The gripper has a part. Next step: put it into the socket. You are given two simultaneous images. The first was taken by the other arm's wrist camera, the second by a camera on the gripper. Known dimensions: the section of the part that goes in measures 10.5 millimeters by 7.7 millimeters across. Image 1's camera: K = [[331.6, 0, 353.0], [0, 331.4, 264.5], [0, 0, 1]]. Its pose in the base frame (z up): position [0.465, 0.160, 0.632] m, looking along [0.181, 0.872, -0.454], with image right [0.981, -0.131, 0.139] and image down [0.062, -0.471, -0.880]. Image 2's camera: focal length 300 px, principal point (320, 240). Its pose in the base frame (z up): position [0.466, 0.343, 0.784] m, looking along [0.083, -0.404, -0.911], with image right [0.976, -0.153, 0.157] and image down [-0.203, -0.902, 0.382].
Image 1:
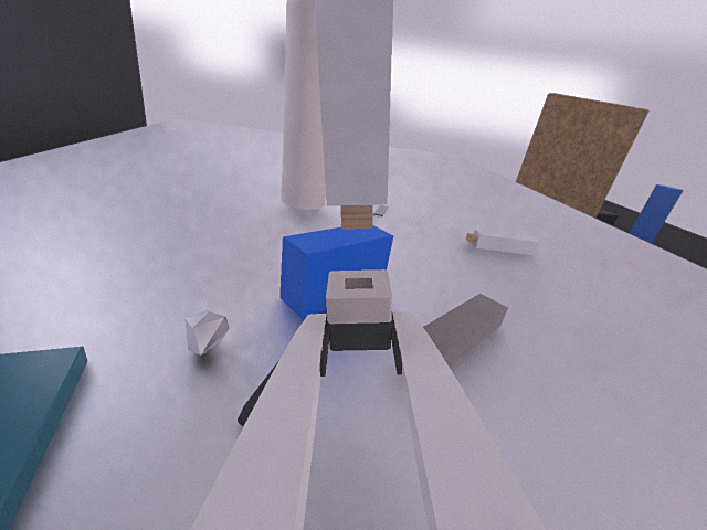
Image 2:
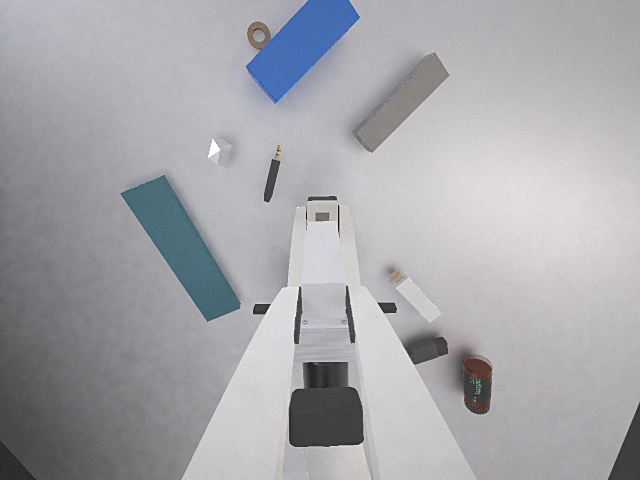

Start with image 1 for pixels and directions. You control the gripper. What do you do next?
It's lined up and straight, so push it straight in.
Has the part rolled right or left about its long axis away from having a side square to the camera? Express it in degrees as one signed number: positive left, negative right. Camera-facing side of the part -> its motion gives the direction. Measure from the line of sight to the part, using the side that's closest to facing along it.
0
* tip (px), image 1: (356, 224)
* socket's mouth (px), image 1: (358, 283)
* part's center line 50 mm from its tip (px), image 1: (354, 55)
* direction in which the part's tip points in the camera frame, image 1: [0.02, 0.88, 0.47]
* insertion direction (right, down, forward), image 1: [0.03, 0.89, 0.46]
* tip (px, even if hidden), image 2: (322, 228)
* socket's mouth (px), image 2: (322, 217)
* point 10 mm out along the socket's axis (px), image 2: (322, 222)
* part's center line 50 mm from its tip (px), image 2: (323, 262)
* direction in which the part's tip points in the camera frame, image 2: [0.00, -0.40, 0.92]
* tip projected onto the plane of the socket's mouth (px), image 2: (322, 217)
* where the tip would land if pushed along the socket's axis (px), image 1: (358, 283)
